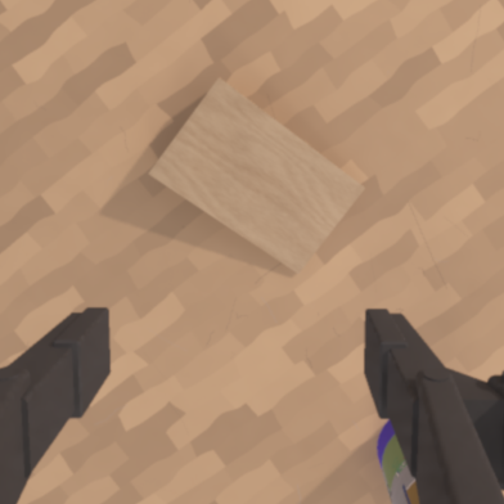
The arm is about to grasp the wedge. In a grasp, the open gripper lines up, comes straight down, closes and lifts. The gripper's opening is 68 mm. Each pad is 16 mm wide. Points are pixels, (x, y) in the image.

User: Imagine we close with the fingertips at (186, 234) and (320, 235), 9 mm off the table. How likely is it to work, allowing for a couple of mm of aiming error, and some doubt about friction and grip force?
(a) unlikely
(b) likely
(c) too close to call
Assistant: a
